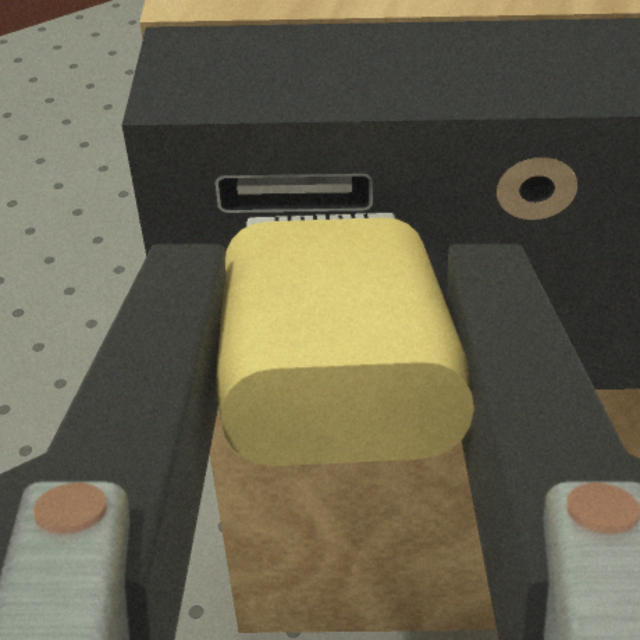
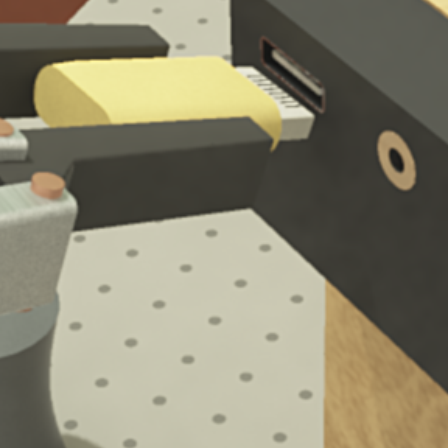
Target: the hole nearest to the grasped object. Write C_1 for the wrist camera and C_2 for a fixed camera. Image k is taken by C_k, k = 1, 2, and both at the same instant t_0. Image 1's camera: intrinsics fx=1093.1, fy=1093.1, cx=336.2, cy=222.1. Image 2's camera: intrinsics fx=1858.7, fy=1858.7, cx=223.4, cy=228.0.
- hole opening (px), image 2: [292, 74]
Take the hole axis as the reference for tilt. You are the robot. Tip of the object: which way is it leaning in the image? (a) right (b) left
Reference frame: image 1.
b
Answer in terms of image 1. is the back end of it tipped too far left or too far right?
right
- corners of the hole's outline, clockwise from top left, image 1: [217, 178], [369, 175], [369, 207], [221, 210]
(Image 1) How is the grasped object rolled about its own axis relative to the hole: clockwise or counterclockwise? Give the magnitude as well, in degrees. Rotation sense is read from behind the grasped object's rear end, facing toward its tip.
clockwise, 1°
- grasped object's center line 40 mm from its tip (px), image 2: [91, 113]
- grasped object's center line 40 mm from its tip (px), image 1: [345, 393]
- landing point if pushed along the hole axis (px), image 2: [302, 93]
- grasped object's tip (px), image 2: [279, 102]
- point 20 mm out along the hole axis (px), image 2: [193, 111]
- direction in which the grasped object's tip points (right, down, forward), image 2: [0.76, -0.09, 0.65]
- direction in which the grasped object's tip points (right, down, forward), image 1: [-0.07, -0.35, 0.93]
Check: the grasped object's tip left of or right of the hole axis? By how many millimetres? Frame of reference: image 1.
right, 3 mm
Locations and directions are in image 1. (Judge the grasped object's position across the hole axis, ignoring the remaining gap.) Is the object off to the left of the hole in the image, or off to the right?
It's off to the right.
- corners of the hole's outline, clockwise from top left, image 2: [262, 36], [323, 86], [323, 112], [262, 61]
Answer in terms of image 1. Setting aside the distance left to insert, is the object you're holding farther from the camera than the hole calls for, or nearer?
Farther
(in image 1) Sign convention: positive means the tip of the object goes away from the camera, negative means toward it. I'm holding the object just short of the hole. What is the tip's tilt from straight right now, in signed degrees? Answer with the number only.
21
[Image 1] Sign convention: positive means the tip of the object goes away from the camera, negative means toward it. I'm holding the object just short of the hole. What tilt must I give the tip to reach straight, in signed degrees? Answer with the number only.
-21
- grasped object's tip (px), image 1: [321, 231]
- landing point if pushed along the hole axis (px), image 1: [321, 205]
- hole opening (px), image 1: [294, 193]
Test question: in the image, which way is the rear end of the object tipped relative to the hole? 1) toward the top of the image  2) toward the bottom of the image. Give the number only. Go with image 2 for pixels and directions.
1
